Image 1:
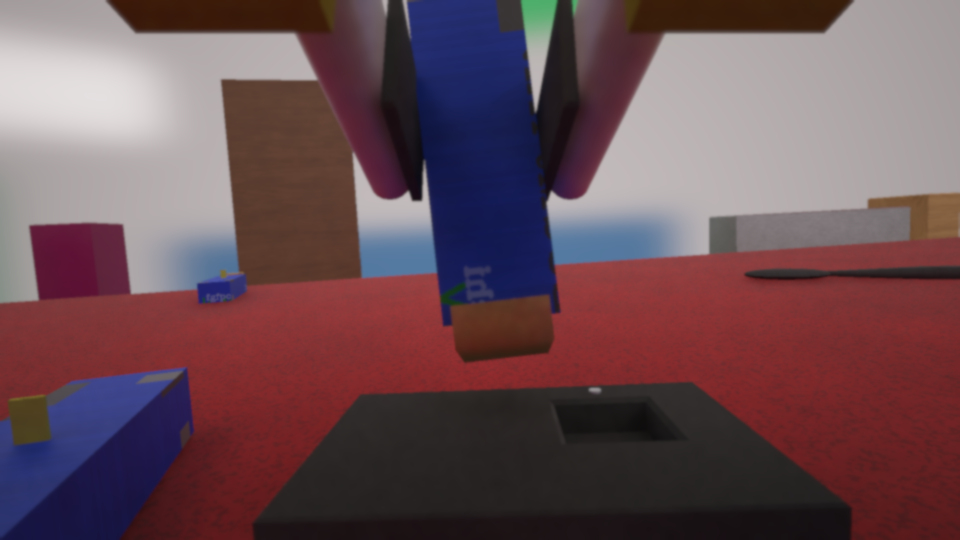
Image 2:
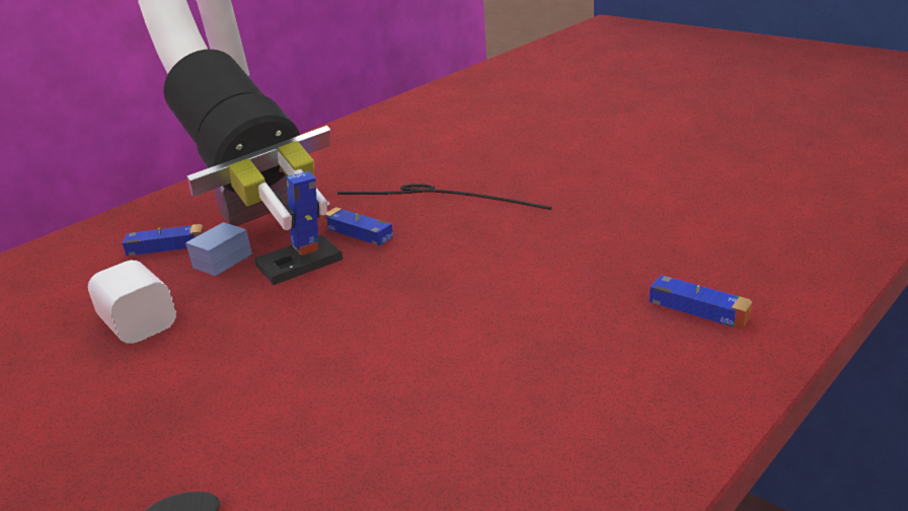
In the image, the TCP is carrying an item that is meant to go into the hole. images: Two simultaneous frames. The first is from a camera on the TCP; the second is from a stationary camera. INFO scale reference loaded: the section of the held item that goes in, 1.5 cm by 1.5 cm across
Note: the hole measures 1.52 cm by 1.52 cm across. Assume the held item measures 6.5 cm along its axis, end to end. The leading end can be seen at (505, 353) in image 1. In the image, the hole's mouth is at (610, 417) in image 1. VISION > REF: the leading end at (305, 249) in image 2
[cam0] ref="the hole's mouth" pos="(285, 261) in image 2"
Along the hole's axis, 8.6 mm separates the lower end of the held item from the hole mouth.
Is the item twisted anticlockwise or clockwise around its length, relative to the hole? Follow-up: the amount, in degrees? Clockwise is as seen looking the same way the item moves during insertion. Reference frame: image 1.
2° anticlockwise
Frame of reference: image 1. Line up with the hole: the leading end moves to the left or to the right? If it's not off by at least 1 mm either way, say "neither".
right
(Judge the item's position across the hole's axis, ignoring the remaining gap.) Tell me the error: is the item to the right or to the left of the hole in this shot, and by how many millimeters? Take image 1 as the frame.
To the left, 15.9 millimeters
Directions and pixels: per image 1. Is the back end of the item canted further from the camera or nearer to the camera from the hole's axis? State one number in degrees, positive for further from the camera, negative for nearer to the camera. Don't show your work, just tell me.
7
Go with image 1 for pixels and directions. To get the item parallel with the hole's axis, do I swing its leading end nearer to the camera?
no
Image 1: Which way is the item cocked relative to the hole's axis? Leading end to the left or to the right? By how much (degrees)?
5° right
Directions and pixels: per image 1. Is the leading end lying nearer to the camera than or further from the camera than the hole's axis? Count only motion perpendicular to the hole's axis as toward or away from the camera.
further
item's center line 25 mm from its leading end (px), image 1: (487, 204)
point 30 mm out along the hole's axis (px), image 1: (604, 216)
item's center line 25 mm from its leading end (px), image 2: (303, 222)
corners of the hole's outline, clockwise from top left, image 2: (273, 261), (290, 254), (298, 262), (280, 268)
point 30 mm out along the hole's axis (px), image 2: (279, 228)
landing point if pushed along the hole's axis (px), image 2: (306, 258)
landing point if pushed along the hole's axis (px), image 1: (507, 403)
